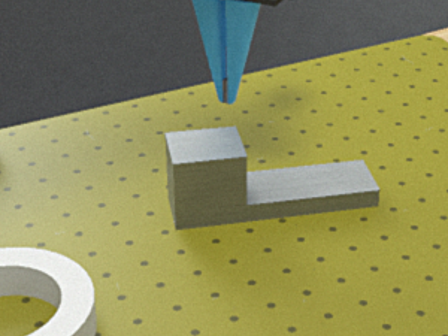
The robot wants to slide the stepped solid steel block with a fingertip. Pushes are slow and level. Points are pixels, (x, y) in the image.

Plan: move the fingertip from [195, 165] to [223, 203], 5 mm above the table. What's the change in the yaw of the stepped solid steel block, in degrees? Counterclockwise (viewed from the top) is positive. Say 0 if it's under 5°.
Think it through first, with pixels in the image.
In the image, it goes mostly down.
The center of mass is at [241, 181]. Projected to the push's height, it's at [241, 200].
The push's line passes left of the center of mass.
Pushing down, left of the center of mass, turns it counterclockwise.
Answer: 20
